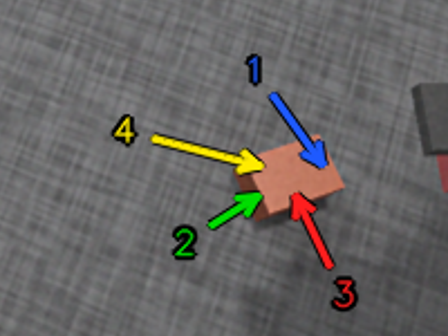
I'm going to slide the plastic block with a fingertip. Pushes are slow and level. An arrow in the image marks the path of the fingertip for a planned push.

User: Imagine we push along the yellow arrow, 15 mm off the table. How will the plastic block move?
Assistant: It slides along with almost no turn.

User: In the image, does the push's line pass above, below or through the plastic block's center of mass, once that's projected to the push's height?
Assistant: Through it

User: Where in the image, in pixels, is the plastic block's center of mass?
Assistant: (286, 178)

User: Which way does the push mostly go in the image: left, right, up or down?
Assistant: right
